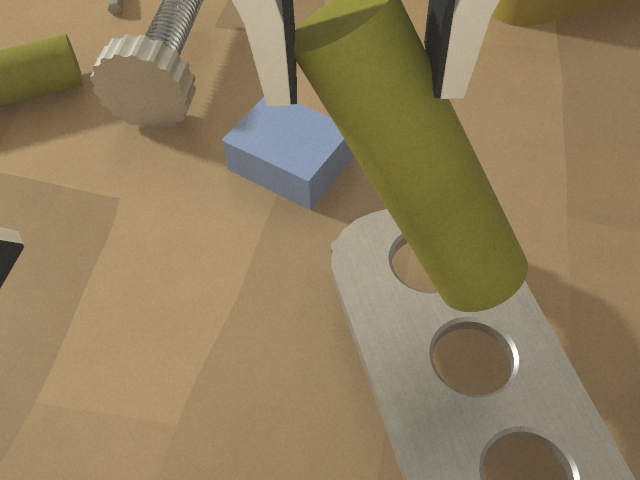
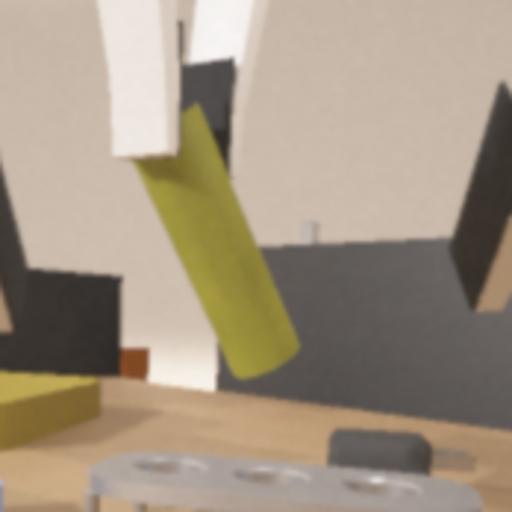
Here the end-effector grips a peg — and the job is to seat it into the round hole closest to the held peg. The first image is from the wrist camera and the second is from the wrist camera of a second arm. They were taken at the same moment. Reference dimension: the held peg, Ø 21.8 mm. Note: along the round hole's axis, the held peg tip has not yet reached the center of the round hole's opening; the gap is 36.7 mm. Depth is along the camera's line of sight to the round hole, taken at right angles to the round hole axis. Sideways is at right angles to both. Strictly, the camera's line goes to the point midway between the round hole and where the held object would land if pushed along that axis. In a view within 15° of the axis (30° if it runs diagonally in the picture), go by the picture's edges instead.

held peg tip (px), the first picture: [482, 276]
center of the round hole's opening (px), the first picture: [473, 355]
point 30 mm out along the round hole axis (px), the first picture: [493, 300]
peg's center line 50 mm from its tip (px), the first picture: [391, 109]
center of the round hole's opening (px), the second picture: [271, 475]
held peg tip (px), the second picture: [265, 358]
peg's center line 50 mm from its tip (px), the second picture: [195, 202]
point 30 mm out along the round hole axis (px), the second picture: [277, 380]
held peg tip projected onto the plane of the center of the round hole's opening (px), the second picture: [258, 475]
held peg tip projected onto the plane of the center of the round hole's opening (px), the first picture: [460, 346]

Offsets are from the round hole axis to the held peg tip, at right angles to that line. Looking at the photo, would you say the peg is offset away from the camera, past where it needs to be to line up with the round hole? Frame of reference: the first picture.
Yes

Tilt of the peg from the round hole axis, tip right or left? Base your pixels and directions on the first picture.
right

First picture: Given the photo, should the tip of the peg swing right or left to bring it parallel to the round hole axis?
left

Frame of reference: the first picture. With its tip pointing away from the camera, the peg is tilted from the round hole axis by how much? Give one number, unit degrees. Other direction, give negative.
-3

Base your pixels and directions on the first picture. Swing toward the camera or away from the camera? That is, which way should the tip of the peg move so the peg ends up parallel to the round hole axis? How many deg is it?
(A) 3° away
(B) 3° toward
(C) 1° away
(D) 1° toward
A
